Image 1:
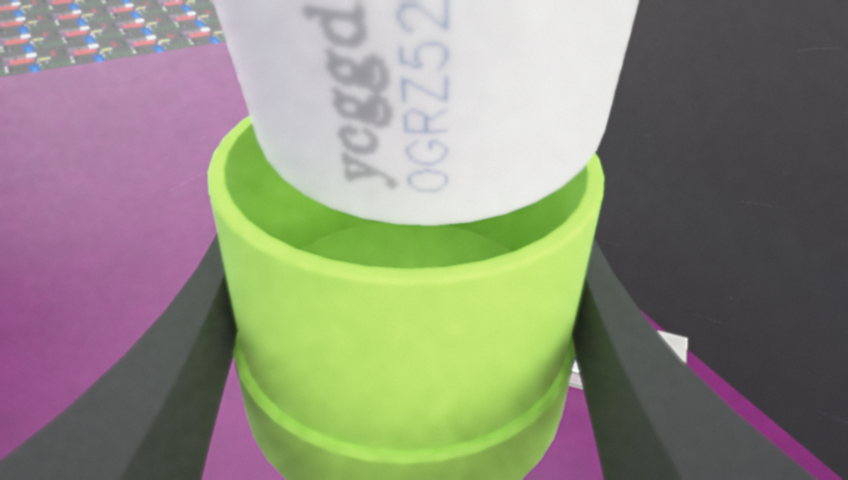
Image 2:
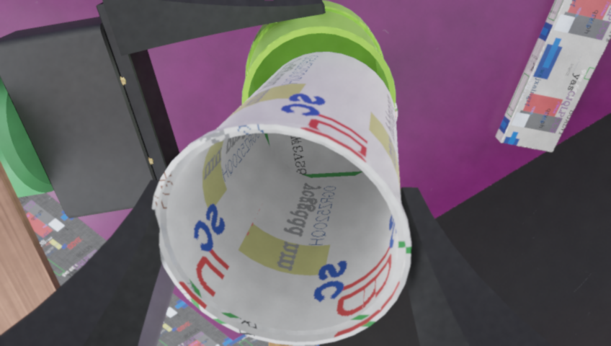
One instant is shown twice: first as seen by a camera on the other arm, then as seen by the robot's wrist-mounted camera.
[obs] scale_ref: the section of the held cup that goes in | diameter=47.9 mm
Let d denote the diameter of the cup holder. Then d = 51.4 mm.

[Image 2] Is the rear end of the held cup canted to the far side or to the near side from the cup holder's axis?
Near side
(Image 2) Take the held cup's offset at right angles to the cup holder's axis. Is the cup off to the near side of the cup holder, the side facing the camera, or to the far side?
far
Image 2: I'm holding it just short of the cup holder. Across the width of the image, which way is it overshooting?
To the right.
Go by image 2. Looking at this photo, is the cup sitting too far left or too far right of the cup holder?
It's sitting too far right.
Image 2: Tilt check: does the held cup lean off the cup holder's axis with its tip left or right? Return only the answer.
Right
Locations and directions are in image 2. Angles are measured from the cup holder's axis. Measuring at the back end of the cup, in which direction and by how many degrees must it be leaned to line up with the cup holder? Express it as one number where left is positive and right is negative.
-11°
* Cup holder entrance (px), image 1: [407, 154]
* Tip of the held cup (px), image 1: [429, 97]
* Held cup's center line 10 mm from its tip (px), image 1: [427, 33]
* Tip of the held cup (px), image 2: [325, 120]
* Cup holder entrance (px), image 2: [319, 105]
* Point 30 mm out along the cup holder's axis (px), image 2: [323, 140]
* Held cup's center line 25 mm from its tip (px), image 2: [314, 150]
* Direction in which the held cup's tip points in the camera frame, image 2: [0.18, -0.45, 0.88]
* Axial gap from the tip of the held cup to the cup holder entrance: 8.1 mm
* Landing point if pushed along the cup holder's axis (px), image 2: [324, 112]
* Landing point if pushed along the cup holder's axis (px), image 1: [427, 149]
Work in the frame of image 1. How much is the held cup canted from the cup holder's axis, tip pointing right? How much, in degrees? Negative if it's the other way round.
3
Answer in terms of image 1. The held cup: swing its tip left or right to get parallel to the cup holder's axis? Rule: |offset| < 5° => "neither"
neither
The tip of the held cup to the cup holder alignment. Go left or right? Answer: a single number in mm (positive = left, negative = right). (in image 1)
2.9
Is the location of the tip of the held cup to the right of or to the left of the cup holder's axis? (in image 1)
Right
